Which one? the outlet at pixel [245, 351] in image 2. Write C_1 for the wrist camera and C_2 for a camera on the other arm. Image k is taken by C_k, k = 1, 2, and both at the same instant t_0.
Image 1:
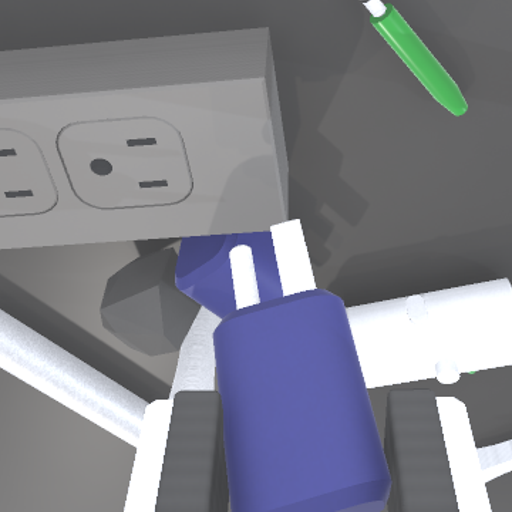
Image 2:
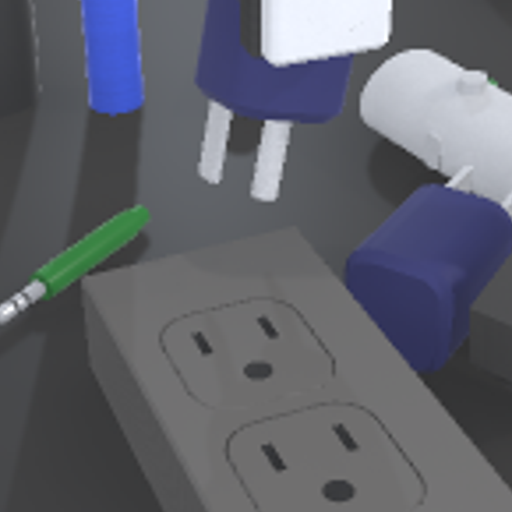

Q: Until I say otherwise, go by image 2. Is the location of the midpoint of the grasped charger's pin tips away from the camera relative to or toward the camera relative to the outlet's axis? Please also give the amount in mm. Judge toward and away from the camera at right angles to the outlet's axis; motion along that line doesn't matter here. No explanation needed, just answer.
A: away, 34.4 mm
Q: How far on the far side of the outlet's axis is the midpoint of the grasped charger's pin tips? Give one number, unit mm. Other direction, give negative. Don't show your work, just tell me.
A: 34.4
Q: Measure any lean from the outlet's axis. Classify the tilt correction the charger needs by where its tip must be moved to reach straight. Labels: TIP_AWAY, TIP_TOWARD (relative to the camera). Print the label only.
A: TIP_AWAY
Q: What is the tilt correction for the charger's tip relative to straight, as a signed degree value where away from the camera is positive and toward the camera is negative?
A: +16°
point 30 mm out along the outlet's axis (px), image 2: [245, 204]
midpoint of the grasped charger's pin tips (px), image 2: [249, 188]
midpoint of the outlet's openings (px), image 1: [125, 165]
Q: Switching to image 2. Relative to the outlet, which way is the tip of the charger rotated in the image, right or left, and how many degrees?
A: Left, 11 degrees
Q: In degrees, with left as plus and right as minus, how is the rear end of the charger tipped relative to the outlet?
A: -11°
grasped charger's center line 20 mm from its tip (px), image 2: [269, 82]
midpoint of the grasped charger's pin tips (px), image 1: [266, 242]
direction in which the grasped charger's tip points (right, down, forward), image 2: [-0.15, 0.88, 0.45]
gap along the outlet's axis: 12.6 mm
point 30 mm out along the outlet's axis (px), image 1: [83, 279]
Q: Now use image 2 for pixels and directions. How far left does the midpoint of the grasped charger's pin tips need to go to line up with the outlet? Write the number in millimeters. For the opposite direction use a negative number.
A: 0.8
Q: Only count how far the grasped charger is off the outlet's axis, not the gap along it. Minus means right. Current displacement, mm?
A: -0.8 mm
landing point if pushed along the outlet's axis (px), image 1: [268, 198]
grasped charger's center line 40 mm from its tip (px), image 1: [309, 471]
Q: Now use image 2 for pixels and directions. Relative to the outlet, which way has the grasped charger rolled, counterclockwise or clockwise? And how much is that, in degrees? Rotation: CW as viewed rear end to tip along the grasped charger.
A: counterclockwise, 3°
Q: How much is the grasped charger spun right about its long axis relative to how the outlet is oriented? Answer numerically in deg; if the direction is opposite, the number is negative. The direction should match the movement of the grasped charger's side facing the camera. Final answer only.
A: 3
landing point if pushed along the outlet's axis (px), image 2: [249, 245]
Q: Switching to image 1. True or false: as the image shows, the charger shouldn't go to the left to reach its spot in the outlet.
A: False
